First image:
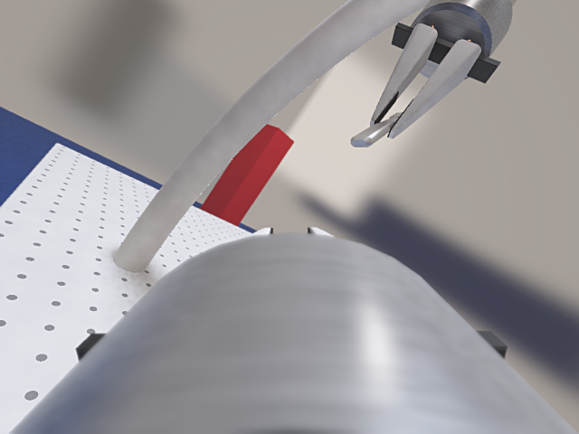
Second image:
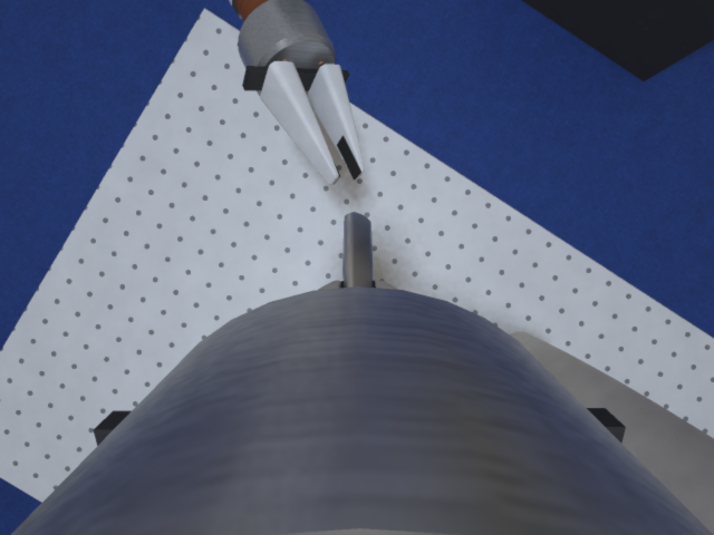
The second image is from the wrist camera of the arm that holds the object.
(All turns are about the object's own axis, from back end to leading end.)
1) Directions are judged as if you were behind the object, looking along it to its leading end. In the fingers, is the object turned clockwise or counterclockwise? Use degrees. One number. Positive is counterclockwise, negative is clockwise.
-29

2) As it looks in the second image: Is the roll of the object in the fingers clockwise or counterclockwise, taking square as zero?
Clockwise

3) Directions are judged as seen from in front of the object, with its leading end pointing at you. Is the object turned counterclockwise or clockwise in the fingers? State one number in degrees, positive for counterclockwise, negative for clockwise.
29
